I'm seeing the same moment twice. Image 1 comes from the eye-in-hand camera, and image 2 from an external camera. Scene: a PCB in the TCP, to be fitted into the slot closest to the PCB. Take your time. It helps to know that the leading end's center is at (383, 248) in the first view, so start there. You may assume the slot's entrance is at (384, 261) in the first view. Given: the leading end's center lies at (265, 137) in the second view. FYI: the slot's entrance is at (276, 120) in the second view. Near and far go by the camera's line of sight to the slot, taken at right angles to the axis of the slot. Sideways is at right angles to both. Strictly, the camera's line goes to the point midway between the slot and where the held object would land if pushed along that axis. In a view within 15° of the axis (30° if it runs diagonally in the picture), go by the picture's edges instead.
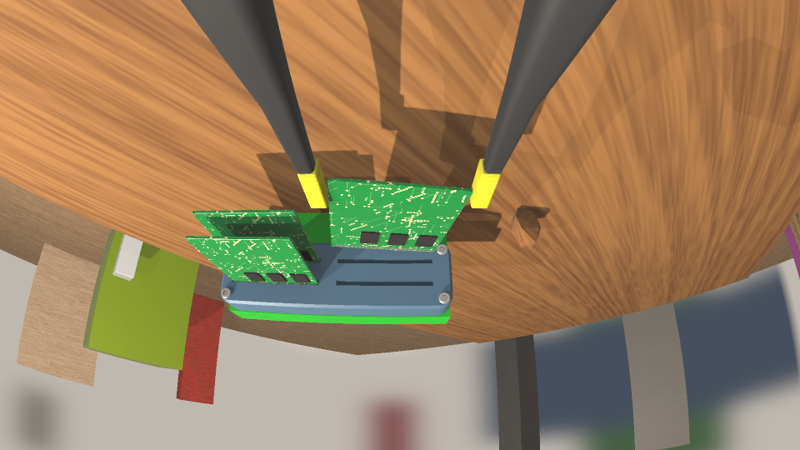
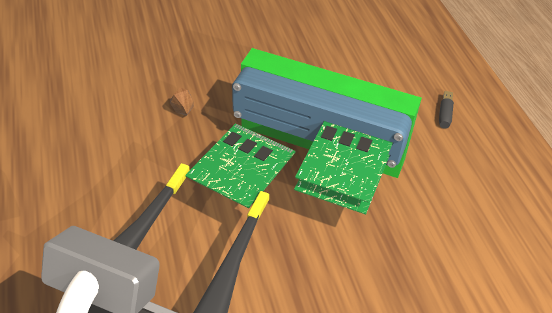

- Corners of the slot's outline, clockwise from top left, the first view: (337, 258), (432, 258), (432, 263), (337, 263)
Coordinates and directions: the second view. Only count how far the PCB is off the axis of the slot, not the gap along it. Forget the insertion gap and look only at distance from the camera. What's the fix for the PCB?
Move it away from the camera.
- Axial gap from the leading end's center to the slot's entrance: 23.0 mm
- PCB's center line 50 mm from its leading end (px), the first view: (396, 204)
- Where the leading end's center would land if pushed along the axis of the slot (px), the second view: (276, 118)
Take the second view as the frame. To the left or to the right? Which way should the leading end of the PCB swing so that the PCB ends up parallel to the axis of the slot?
Left
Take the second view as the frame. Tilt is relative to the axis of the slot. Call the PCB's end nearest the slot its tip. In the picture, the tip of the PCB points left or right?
right
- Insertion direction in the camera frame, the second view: [0.38, -0.68, 0.62]
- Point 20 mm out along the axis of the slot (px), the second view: (266, 136)
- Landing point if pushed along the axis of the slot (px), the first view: (385, 263)
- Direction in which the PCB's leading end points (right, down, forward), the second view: [0.51, -0.60, 0.62]
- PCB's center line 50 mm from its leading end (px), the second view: (229, 177)
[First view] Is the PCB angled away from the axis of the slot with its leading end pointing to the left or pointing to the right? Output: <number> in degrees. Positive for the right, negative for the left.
-8.0
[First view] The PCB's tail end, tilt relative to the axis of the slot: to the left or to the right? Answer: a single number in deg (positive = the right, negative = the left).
8.0
